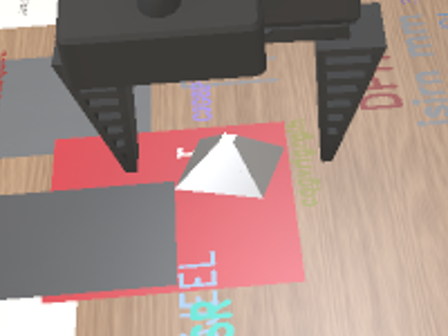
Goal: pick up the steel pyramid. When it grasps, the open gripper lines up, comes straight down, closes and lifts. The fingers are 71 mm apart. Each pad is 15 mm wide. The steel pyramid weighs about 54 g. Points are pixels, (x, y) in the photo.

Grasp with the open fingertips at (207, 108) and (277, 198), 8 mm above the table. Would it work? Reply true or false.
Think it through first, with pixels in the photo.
Way in: clear.
The fingers overlap it by 6 mm from their tips.
They meet a corner or a slope.
That's too steep for friction to hold.
Answer: false
